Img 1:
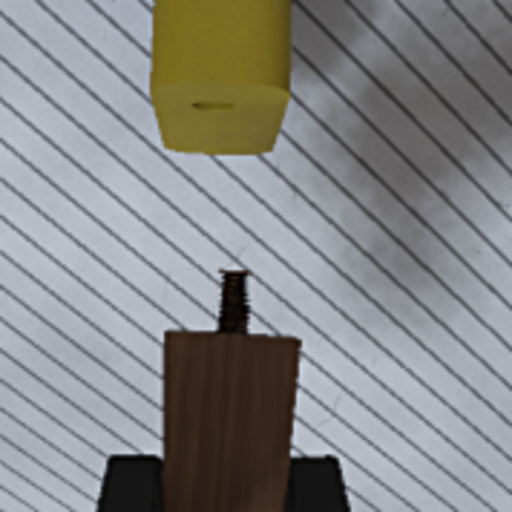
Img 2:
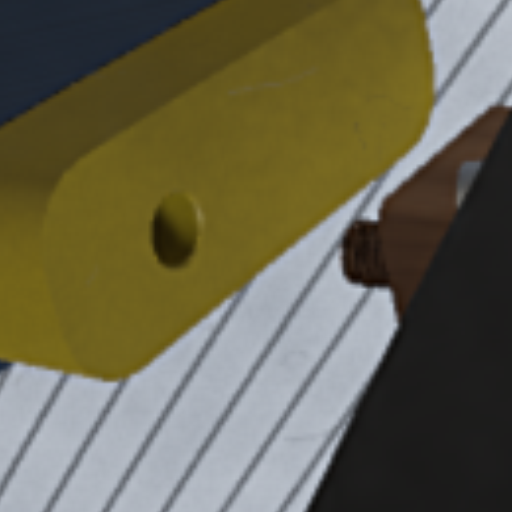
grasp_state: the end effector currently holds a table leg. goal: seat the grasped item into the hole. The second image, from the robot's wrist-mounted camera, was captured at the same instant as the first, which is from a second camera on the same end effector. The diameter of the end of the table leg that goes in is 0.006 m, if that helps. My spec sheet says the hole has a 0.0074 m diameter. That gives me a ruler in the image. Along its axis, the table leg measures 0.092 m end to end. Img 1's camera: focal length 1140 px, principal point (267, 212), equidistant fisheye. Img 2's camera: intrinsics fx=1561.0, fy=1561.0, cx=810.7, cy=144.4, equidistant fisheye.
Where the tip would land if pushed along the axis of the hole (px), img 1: (239, 98)
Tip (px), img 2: (356, 251)
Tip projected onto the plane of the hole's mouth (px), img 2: (121, 224)
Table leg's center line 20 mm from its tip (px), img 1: (228, 394)
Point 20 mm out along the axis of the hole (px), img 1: (210, 223)
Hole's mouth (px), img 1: (213, 106)
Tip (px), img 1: (235, 270)
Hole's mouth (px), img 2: (177, 230)
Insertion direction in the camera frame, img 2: [-0.95, -0.06, 0.32]
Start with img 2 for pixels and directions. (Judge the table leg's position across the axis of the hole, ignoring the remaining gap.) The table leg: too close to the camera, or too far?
Too close
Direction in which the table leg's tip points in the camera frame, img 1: [0.06, -1.00, 0.08]
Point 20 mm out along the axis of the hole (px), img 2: (335, 249)
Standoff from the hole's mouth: 28.4 mm
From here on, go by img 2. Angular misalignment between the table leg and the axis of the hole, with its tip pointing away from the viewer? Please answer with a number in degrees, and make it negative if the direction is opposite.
-3
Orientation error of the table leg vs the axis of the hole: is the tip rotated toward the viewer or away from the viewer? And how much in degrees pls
3° toward
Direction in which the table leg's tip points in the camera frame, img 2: [-0.96, -0.07, 0.27]
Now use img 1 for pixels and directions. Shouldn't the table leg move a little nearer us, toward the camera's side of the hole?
No
